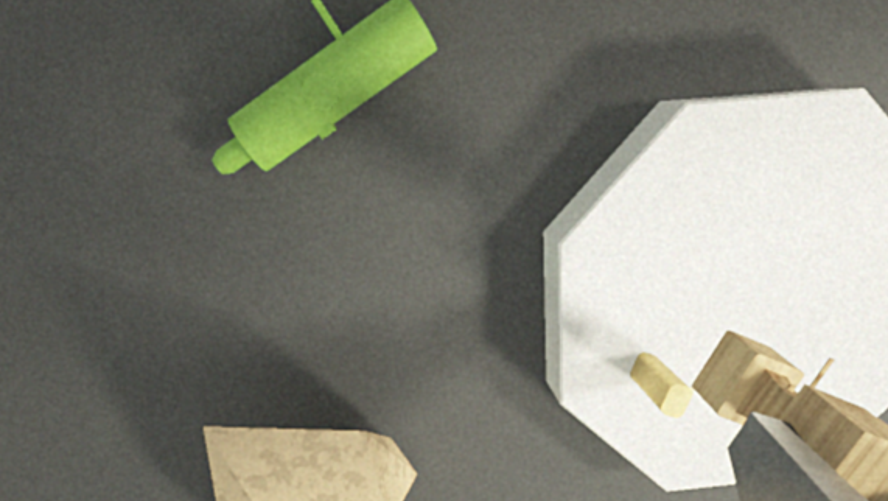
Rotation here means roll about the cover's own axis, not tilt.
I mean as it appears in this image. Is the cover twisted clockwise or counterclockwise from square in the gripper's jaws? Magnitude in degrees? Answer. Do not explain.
Clockwise, 5 degrees
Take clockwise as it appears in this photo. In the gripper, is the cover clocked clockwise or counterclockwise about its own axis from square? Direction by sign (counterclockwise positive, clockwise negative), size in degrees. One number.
-5
